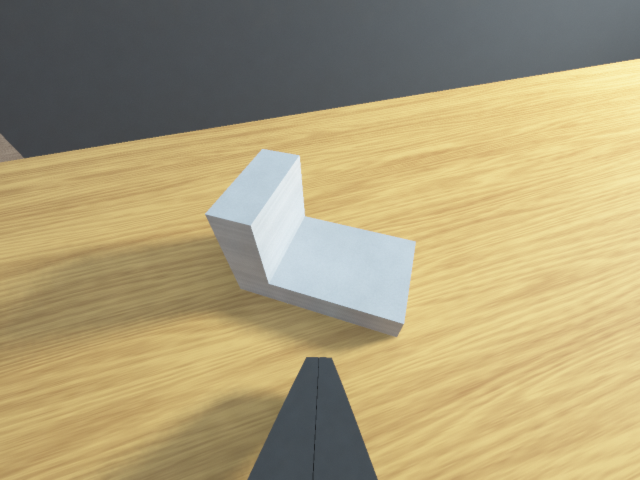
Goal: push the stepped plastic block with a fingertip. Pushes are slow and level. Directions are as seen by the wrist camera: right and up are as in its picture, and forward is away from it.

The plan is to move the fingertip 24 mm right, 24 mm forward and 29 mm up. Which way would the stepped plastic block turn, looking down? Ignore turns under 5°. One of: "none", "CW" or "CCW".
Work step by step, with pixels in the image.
The push goes from (319, 372) to (370, 285).
In the image, it goes mostly up.
The center of mass is at (305, 247). Projected to the push's height, it's at (306, 256).
The push's line passes right of the center of mass.
Pushing up, right of the center of mass, turns it counterclockwise.
Answer: CCW
